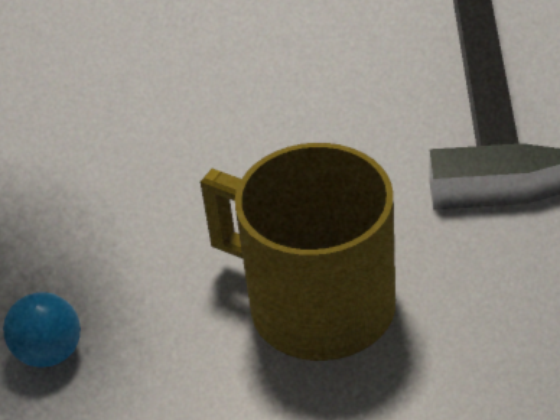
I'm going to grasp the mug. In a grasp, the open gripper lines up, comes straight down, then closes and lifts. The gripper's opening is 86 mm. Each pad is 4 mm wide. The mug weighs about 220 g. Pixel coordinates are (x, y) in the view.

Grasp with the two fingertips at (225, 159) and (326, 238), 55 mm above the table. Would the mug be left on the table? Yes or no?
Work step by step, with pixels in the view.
Way in: clear.
The fingers overlap it by 31 mm from their tips.
Width at the pads: 3 mm
Once gripped, the pads press on it head-on.
Weight: about 220 g
Center of mass: (310, 257), 34 mm horizontally from the middle of where it's gripped
The pads can hold that.
Answer: No
